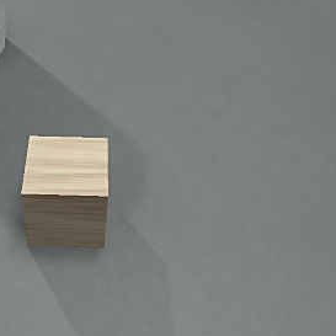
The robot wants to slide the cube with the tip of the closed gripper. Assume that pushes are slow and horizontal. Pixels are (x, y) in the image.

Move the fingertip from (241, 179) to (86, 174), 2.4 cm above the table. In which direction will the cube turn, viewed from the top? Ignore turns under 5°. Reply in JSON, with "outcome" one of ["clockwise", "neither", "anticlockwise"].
{"outcome": "neither"}
